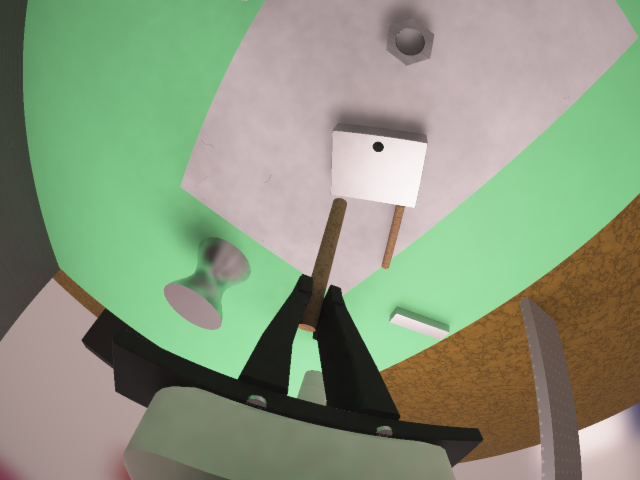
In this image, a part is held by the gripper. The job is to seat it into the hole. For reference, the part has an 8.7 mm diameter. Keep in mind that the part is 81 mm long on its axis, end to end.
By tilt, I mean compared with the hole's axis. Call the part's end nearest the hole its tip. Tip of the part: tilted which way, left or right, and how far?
4° to the left
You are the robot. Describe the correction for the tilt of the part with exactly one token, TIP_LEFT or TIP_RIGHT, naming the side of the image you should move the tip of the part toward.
TIP_RIGHT
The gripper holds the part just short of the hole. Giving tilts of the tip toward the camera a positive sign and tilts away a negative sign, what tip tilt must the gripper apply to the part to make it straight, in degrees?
-13°
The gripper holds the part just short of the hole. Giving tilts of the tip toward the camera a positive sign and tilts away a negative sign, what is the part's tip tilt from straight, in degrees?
+13°
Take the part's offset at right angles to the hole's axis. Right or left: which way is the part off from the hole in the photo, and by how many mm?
Left, 12.0 mm
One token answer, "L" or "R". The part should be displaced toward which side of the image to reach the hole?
R
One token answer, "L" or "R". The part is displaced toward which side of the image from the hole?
L
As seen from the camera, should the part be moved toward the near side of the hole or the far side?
near
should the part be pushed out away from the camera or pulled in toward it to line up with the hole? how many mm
pulled in toward the camera, 14.7 mm
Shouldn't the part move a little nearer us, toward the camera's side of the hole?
Yes
